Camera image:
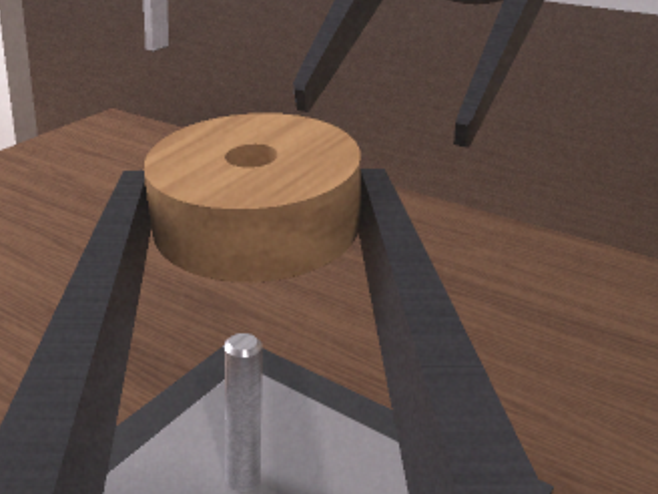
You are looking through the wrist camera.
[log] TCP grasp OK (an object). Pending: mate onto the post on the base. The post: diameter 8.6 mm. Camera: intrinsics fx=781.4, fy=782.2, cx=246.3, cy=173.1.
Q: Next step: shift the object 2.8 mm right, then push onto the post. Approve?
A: Not yet. That move goes the wrong way. Swing the object's tail end 4° right and 3° farther from the camera, pivoting on its leading end. Move the object 2.8 mm left. Then push it straight on.
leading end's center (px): (256, 223)
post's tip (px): (243, 341)
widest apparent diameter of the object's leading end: 207 px
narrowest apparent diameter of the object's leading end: 106 px
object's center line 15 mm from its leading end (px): (251, 159)
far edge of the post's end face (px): (243, 333)
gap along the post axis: 30.6 mm
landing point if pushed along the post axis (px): (255, 343)
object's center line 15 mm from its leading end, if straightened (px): (256, 157)
